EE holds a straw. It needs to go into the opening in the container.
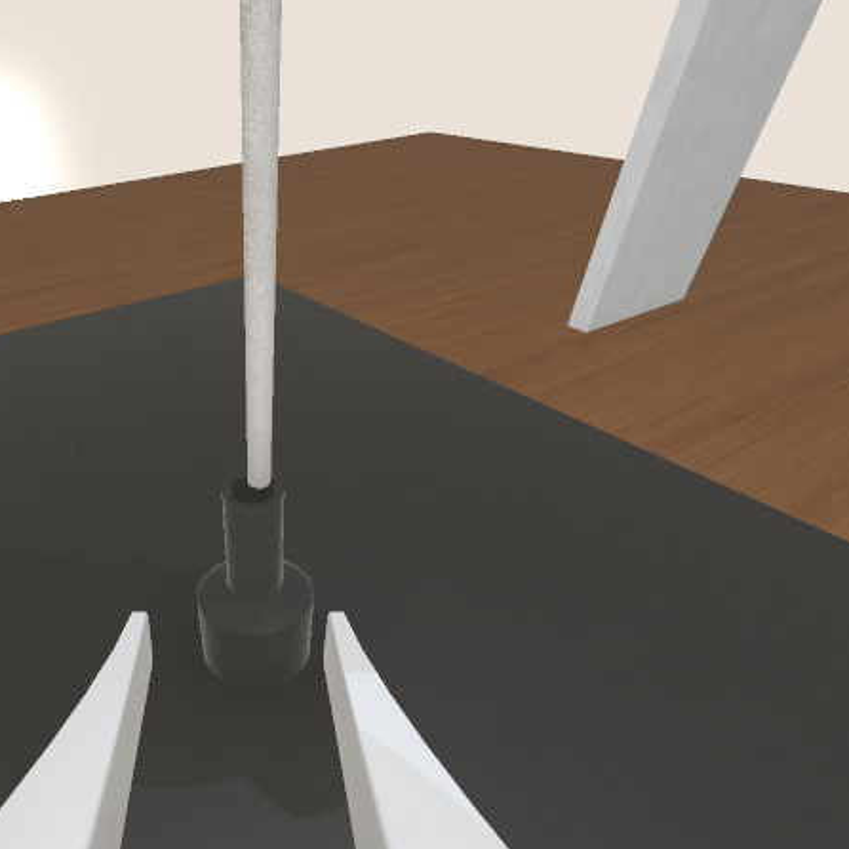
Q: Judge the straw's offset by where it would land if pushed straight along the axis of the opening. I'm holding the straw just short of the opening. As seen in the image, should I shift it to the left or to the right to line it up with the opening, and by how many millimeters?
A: To the left, 1.7 mm
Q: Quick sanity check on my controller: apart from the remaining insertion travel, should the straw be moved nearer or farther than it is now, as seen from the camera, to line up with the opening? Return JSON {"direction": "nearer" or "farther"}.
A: {"direction": "nearer"}
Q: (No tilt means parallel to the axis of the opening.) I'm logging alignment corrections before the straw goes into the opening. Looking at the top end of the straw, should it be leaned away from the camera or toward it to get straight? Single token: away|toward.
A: away
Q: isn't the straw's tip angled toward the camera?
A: no
